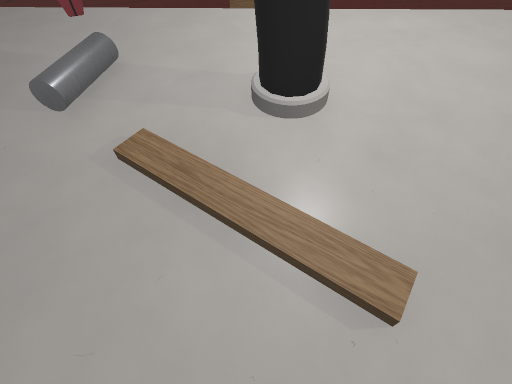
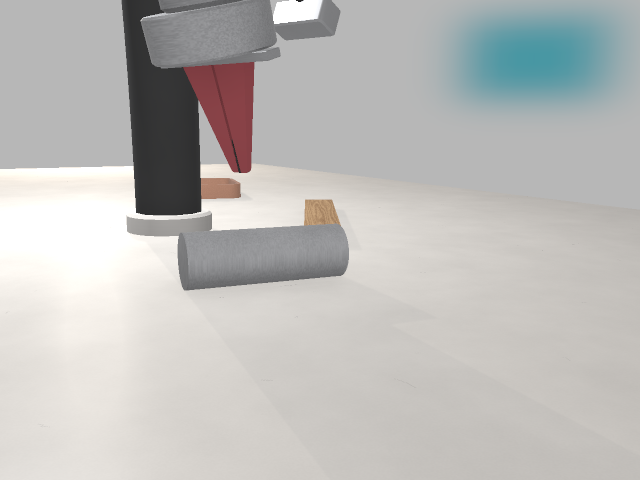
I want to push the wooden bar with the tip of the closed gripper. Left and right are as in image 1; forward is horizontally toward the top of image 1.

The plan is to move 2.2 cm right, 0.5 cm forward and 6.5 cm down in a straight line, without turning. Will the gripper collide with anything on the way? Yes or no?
No
